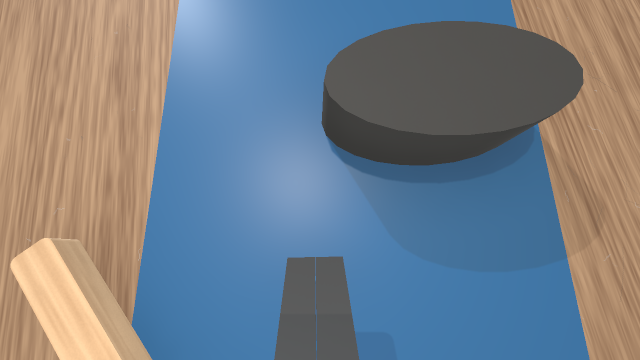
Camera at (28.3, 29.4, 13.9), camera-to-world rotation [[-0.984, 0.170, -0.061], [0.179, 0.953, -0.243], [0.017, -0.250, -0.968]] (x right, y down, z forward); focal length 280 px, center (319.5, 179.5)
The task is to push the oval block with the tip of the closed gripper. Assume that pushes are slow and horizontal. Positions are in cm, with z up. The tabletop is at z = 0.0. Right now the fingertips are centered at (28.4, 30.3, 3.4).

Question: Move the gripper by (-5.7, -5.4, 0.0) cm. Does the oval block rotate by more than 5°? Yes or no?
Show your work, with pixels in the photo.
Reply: The push goes from (315, 277) to (428, 115).
In the photo, it goes mostly up.
The center of mass is at (435, 99). Projected to the push's height, it's at (449, 81).
The push's line passes through the center of mass.
Pushing up, through the center of mass, slides it with almost no turn.
Answer: No
